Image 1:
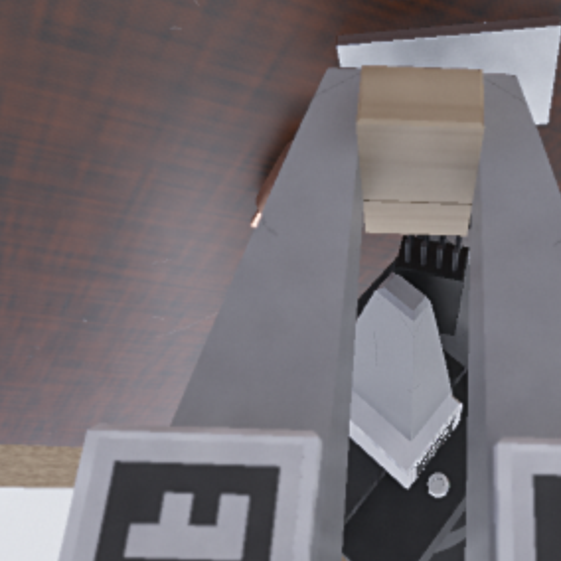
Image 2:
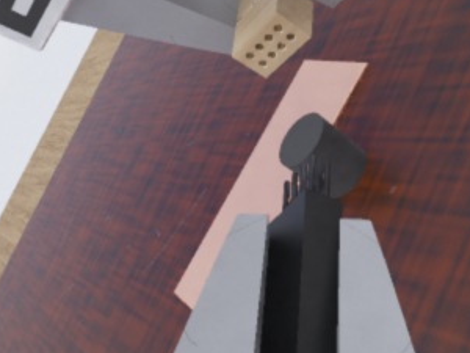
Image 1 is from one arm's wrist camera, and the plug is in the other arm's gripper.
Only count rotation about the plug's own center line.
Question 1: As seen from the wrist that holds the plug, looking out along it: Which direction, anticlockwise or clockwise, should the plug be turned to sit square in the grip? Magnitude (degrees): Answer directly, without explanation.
28 degrees anticlockwise

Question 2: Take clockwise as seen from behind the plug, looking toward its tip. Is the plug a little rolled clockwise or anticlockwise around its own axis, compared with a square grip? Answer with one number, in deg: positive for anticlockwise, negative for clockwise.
-28

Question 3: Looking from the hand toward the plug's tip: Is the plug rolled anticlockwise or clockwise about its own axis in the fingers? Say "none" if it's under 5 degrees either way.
clockwise
